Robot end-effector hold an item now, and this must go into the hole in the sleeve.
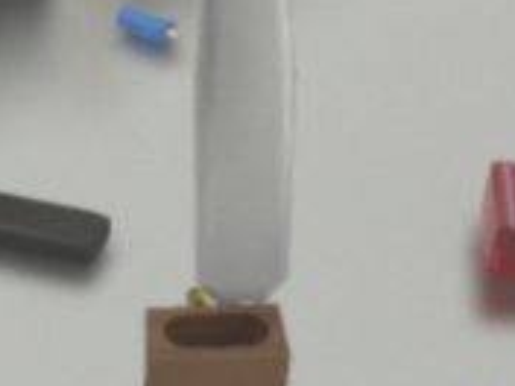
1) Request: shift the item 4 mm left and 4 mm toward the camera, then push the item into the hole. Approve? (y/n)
No. Tilt the item's tail end 4° right and 13° toward the camera, pivoting on its leading end. Then make that move, and slide it straight in.
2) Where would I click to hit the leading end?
(241, 298)
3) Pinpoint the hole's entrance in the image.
(216, 330)
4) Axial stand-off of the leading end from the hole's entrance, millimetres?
4 mm
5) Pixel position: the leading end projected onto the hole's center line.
(217, 311)
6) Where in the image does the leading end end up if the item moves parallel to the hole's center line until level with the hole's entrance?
(239, 317)
